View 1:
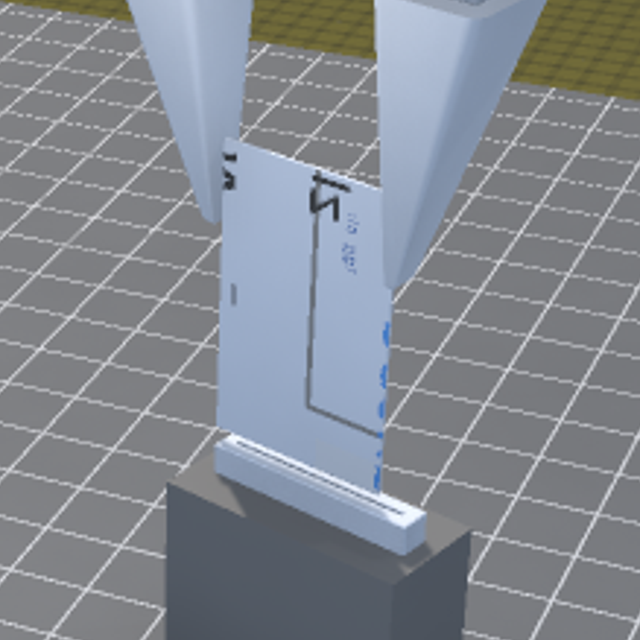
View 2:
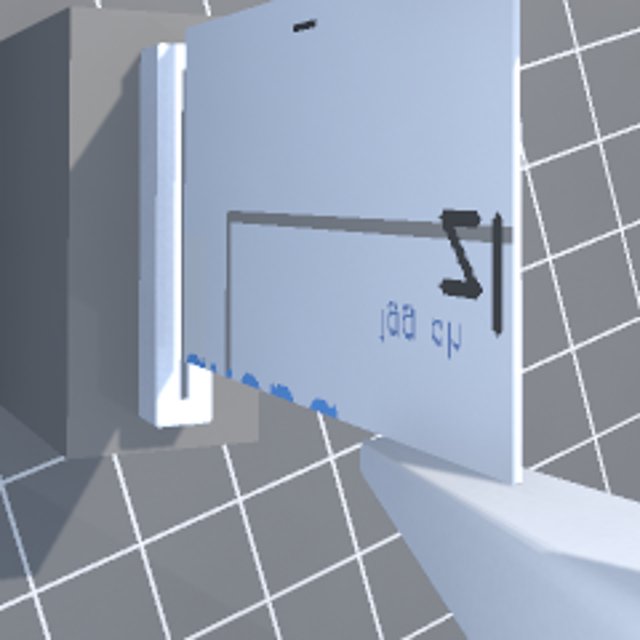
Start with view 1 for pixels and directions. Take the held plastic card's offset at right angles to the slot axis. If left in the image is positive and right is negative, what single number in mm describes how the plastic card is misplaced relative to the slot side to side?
+6 mm
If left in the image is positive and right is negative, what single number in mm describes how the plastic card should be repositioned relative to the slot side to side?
-6 mm
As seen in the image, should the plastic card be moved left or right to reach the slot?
Right
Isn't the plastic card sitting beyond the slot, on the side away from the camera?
Yes
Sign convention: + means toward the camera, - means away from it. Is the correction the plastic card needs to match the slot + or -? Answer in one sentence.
The correction is +.
